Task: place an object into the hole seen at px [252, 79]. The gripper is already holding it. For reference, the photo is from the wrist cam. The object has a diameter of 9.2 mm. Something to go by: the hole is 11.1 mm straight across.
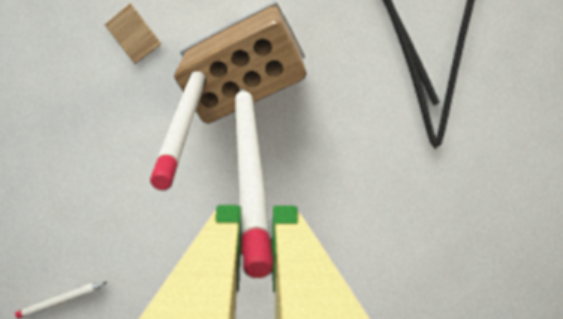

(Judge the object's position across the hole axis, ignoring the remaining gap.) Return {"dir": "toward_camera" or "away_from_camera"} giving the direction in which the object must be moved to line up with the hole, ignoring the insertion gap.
{"dir": "toward_camera"}

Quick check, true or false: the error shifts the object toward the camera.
False

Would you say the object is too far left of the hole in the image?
Yes

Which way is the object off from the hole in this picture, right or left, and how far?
Left, 4.8 mm

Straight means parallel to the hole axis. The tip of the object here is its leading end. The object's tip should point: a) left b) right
b

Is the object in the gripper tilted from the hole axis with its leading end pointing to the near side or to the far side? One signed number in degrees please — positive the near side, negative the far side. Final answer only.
-1

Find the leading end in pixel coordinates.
(243, 89)

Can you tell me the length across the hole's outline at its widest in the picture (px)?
19

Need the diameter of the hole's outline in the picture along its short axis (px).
17

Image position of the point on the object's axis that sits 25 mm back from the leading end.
(244, 105)

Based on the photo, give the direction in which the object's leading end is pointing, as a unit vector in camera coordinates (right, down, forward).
[-0.04, -0.54, 0.84]

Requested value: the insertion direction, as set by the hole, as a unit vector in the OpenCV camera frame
[0.03, -0.56, 0.83]

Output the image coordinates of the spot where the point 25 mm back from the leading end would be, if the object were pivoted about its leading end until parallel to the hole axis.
(241, 106)

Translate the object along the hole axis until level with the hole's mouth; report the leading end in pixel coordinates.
(243, 81)
